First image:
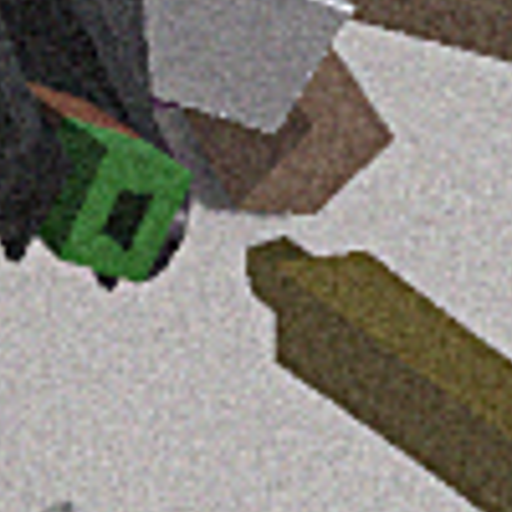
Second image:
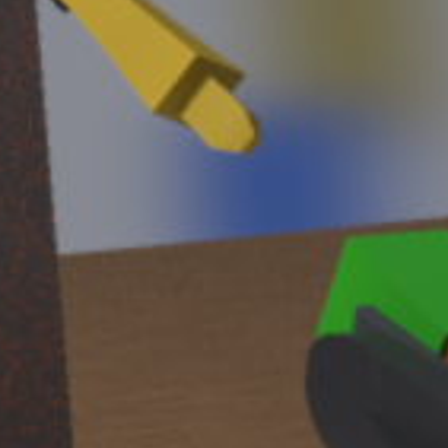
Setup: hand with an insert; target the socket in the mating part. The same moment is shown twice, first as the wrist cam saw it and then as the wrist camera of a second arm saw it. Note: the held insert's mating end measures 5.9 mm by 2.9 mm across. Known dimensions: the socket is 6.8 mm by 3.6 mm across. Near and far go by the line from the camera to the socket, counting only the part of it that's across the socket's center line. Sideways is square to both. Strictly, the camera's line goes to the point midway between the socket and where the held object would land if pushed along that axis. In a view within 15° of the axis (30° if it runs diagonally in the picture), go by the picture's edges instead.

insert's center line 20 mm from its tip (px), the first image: (378, 350)
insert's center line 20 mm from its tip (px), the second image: (164, 60)
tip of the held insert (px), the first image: (252, 257)
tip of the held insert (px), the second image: (251, 145)
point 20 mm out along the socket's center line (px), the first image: (215, 291)
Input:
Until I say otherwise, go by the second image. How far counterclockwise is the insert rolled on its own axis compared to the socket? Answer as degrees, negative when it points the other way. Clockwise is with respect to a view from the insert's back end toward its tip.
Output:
+27
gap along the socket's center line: 18.9 mm
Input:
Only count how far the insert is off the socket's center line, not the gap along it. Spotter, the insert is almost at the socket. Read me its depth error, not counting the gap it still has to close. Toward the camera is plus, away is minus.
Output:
+4.3 mm
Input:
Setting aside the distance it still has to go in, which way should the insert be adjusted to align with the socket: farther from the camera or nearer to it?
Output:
Farther
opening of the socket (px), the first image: (125, 217)
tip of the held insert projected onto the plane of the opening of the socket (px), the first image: (163, 191)
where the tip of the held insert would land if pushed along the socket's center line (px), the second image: (364, 257)
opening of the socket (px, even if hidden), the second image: (379, 284)
